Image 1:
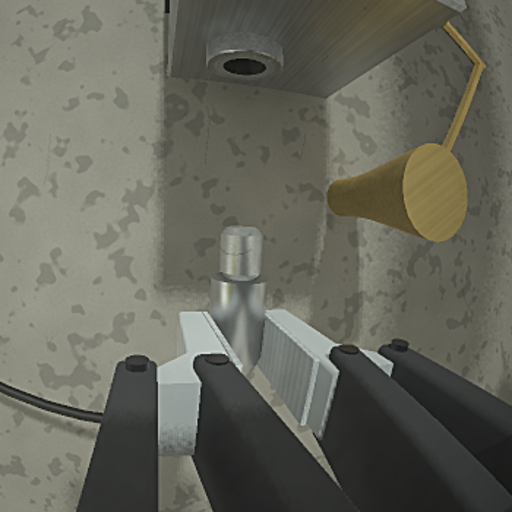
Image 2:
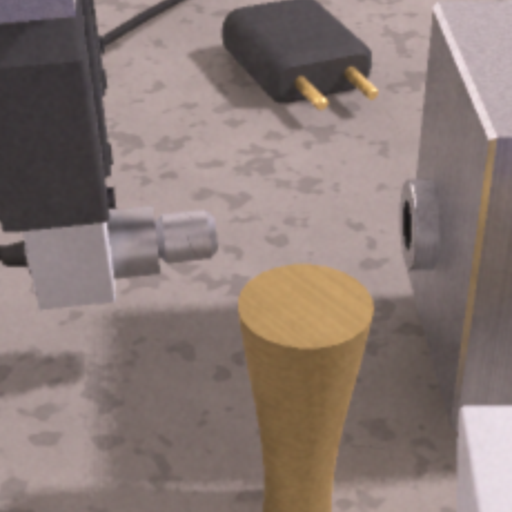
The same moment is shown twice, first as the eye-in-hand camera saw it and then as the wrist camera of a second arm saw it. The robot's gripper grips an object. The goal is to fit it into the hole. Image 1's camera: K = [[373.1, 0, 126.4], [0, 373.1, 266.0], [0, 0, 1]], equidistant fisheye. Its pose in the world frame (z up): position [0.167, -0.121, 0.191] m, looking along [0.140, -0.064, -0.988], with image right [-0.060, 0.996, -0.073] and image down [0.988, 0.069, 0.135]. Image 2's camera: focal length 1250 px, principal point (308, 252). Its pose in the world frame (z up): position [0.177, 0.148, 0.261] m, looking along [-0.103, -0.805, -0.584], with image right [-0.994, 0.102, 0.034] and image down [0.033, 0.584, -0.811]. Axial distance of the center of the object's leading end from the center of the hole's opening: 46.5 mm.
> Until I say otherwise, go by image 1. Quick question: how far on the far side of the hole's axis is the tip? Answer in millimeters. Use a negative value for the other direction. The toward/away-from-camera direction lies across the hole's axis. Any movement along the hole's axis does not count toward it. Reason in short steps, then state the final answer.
Image 1: tip at (242, 227), hole at (244, 67)
Image 2: tip at (215, 233), hole at (407, 225)
Let g be the gap along the axis, d the offset away from image 1's camera, and s the offset to the right in image 1
s ≈ 0.9 mm
In image 1 it looks 42.7 mm out along the axis: 0.92 g + 0.4 d = 42.7
In image 2 it looks 0.6 mm across the axis (down is positive): 0.93 d + 0.37 s = 0.6
Solving: g = 46.3 mm, d = 0.3 mm
So: 0.3
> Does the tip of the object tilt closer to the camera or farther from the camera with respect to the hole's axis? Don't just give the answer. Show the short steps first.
If it were straight, the object would be seen about 91° from end-on
It's seen about 94° from end-on
Its tail end leans 94 - 91 = 3° farther from the camera, so its tip points closer to the camera
So: Closer
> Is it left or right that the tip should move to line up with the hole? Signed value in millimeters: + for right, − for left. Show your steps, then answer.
Tip at (242, 227), hole at (244, 67)
Gap along the axis ≈ 46.5 mm
Pushed straight in, it lands at (247, 67)
Its miss has a component of 3.1 px right
Scale that way ≈ 3.46 px/mm
Offset = 3.1 / 3.46 = 0.9 mm
So: -0.9
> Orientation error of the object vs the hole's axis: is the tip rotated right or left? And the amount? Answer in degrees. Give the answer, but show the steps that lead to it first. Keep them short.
Tip at (242, 227)
30 mm back along its center line: (235, 331)
If it were straight, that would be at (231, 332)
The difference has a component of 4.6 px right
At about 3.42 px/mm, that's 4.6 / 3.42 = 1.3 mm
Its tail end leans asin(1.3 / 30) = 2° that way, so its tip points left
So: Left, 2°
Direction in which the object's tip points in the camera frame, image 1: [0.00, -0.98, -0.19]
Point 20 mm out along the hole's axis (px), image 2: (325, 227)
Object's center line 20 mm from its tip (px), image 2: (131, 242)
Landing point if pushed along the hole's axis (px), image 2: (408, 227)
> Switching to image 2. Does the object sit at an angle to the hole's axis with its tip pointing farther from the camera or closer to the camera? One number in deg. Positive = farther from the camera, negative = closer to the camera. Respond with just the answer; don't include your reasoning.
1
